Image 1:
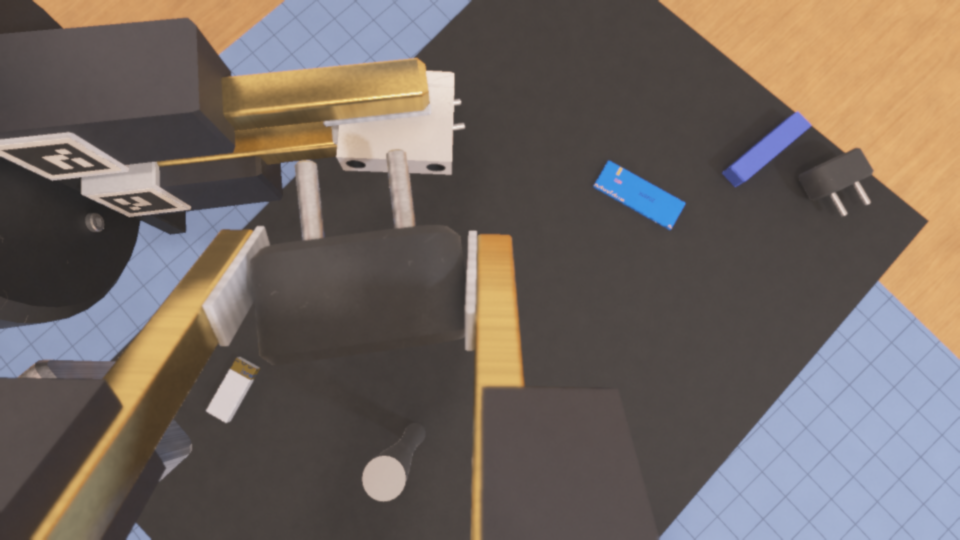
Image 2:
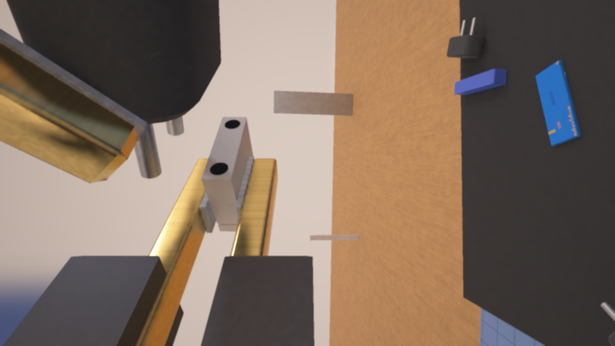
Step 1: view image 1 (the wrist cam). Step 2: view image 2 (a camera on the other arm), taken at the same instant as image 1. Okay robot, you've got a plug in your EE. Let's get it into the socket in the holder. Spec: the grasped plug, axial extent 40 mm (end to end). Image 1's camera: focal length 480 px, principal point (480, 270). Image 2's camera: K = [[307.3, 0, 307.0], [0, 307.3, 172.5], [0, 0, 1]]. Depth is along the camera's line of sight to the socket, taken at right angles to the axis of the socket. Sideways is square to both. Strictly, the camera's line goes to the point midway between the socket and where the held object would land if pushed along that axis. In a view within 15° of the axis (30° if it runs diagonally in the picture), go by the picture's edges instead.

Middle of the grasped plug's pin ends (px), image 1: (350, 157)
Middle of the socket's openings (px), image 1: (396, 166)
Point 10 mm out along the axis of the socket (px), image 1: (393, 205)
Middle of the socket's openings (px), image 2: (226, 144)
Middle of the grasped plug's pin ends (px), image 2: (165, 151)
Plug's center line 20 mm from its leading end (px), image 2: (151, 73)
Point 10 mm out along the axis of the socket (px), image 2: (218, 114)
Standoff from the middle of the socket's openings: 4.3 mm
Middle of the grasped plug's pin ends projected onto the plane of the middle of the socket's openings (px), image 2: (170, 163)
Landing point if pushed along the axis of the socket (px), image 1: (352, 138)
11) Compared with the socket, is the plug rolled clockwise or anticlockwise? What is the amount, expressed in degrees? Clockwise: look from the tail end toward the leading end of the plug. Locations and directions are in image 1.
Anticlockwise, 3 degrees
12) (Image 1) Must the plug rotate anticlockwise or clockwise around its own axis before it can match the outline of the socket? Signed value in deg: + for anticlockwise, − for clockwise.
-3
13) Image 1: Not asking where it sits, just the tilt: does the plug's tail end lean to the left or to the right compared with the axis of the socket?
Right
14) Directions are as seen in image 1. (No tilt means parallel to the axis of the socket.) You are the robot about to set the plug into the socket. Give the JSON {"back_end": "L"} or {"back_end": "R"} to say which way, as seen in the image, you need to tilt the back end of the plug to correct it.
{"back_end": "L"}
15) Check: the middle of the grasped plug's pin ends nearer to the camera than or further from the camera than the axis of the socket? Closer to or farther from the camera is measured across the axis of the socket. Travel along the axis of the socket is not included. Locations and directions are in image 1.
Nearer
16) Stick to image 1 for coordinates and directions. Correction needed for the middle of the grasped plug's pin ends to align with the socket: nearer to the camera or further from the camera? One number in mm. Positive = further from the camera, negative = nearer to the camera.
11.6
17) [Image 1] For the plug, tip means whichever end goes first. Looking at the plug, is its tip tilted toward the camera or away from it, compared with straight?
toward
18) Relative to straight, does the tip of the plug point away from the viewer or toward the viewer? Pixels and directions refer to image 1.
toward
